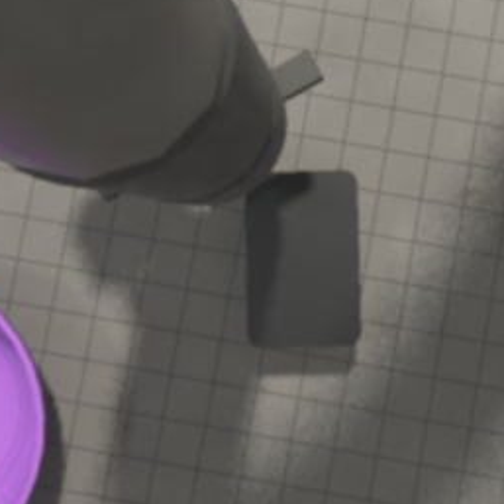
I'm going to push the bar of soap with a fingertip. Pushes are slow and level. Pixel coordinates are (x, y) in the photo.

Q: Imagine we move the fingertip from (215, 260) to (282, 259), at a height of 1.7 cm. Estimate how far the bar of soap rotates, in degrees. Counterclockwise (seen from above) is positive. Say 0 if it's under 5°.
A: 0
